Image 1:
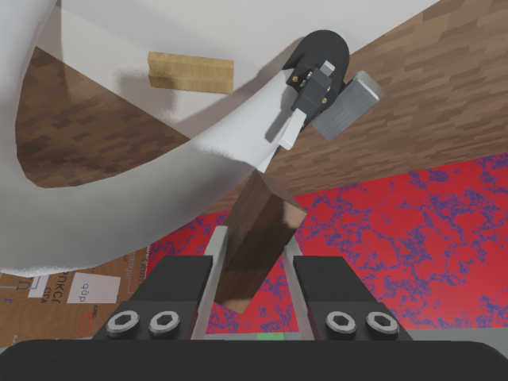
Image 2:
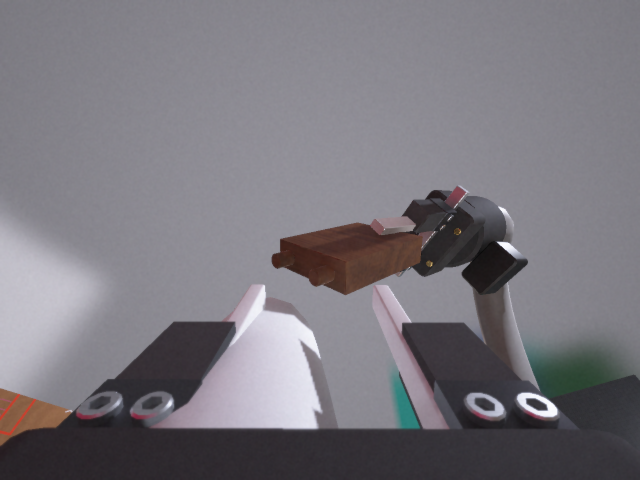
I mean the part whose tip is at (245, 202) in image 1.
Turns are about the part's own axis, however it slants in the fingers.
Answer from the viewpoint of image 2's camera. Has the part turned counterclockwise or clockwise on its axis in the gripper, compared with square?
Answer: counterclockwise

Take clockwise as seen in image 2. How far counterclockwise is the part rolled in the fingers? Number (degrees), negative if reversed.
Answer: 30

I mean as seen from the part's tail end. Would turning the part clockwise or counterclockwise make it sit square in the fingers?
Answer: counterclockwise
